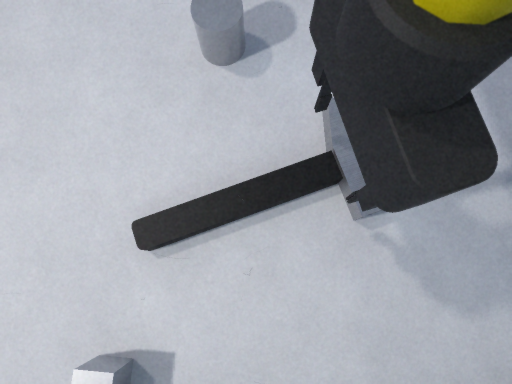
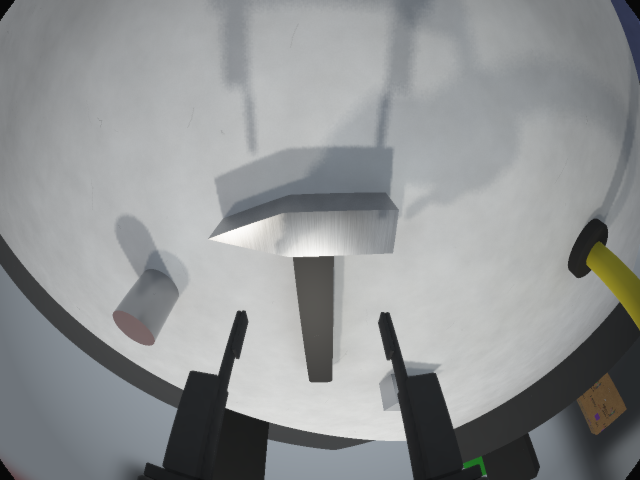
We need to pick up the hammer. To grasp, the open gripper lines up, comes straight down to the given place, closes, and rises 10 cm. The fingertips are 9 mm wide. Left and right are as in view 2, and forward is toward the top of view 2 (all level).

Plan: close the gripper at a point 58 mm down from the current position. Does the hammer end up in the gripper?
Yes
